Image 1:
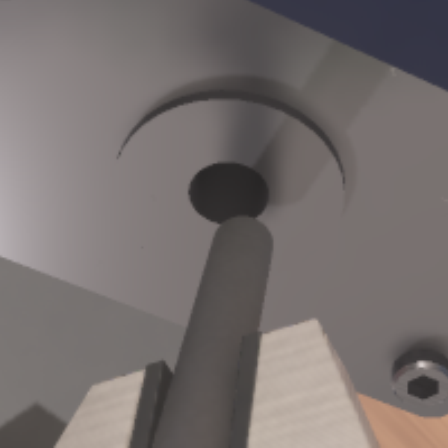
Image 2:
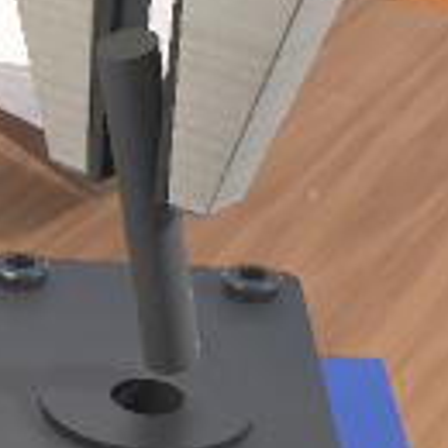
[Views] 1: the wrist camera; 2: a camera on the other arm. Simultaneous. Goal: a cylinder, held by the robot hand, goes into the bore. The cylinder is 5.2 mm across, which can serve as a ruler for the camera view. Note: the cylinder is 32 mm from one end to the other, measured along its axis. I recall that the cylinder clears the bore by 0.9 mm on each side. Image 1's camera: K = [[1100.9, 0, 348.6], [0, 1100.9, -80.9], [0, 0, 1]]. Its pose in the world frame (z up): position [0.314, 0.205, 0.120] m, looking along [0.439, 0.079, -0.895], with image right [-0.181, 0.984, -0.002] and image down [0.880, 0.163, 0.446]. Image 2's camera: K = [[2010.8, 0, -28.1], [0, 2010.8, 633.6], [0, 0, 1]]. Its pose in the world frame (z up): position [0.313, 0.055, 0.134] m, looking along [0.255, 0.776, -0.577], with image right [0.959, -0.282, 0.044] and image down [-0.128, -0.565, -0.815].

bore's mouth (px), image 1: [228, 194]
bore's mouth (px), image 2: [147, 396]

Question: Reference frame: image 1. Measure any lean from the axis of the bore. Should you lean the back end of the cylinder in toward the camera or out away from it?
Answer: away
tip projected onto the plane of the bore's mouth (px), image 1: [245, 222]
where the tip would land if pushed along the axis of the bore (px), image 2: [169, 383]
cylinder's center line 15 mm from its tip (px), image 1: [219, 345]

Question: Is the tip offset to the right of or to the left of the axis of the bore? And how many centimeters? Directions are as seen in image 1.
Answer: 0.2 cm right

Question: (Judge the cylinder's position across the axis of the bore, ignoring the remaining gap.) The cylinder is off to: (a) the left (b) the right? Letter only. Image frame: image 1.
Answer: b
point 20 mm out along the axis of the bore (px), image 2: [169, 192]
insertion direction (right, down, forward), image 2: [-0.04, 0.82, 0.58]

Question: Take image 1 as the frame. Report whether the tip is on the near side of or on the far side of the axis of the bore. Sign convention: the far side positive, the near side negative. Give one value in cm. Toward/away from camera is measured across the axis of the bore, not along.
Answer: 0.3
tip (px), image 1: [243, 244]
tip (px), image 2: [172, 357]
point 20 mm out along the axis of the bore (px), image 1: [200, 385]
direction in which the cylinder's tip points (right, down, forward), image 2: [0.18, 0.72, 0.67]

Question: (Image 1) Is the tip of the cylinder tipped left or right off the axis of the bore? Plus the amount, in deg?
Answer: 3° right

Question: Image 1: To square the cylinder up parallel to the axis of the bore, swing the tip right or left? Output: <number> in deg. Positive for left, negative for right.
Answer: 3

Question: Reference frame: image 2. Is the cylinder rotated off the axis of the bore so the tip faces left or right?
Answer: right

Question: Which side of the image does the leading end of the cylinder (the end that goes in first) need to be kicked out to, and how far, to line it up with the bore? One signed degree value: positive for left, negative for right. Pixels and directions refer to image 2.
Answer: 12°
